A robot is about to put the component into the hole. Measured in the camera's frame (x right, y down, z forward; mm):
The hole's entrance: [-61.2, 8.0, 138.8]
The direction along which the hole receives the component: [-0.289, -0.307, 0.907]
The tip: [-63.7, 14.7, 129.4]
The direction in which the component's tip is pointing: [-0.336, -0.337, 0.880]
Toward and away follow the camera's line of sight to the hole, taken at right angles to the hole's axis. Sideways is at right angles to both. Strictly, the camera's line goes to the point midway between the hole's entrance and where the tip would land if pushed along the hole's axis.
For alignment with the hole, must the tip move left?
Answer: No
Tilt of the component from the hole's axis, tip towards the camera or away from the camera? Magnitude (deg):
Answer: Towards, 0.8°
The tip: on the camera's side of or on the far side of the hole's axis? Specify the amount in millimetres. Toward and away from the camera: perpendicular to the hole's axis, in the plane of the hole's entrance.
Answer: Far side, 5.3 mm
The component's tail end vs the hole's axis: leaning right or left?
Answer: Right
